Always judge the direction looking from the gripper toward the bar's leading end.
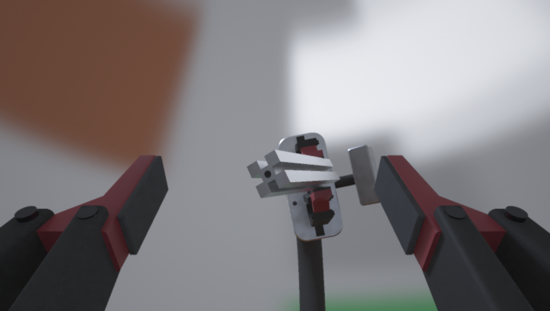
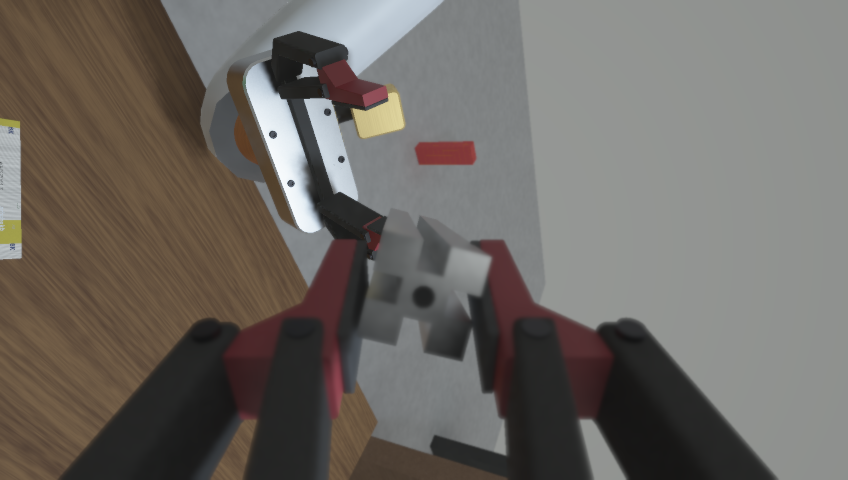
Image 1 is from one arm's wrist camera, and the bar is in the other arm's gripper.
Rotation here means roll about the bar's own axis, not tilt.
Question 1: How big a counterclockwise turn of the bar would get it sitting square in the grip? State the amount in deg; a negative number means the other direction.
14

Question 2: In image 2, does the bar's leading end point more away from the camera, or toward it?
away

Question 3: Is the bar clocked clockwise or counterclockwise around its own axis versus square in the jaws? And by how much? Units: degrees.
14 degrees clockwise
